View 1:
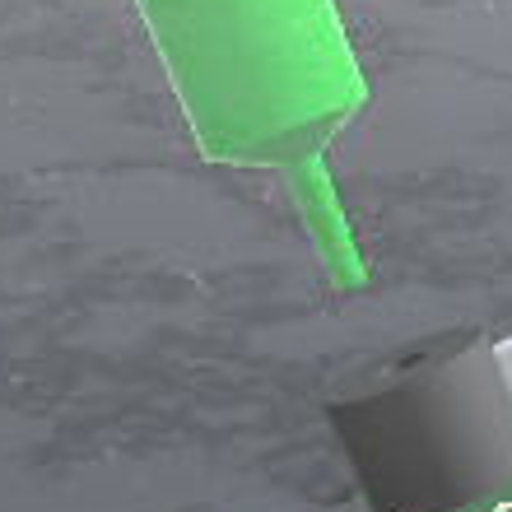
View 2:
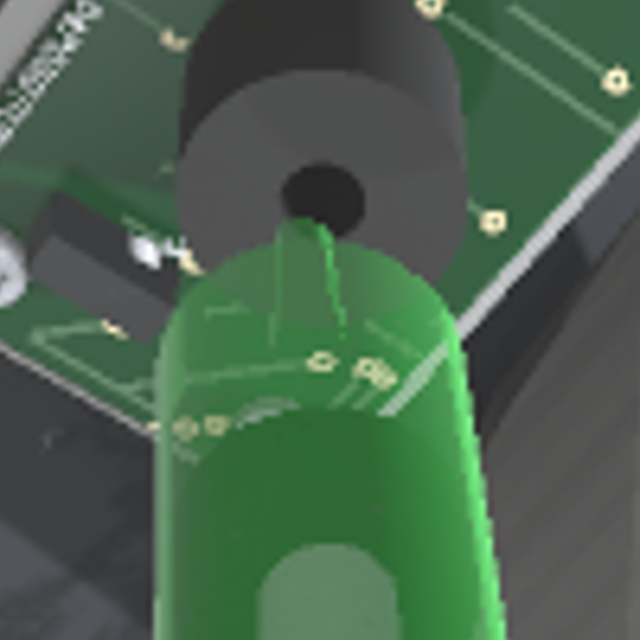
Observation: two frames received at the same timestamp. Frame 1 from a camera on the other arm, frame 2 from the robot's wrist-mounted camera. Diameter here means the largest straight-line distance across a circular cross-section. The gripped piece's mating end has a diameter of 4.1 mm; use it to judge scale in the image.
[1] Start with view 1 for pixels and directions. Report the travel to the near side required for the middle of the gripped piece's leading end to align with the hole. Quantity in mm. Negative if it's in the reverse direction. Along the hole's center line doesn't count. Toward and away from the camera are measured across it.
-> 2
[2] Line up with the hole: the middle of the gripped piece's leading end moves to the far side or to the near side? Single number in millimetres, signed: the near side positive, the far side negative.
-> 2
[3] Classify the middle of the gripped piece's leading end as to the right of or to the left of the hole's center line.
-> left
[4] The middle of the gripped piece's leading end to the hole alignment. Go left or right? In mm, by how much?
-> 1 mm right
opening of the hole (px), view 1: (402, 364)
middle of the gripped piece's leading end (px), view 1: (351, 285)
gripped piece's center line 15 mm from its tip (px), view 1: (289, 135)
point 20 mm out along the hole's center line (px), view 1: (316, 171)
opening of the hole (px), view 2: (322, 202)
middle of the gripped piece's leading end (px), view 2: (302, 242)
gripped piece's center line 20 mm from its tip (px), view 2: (314, 417)
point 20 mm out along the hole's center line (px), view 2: (323, 378)
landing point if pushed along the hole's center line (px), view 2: (302, 170)
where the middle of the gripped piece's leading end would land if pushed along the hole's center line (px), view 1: (387, 366)
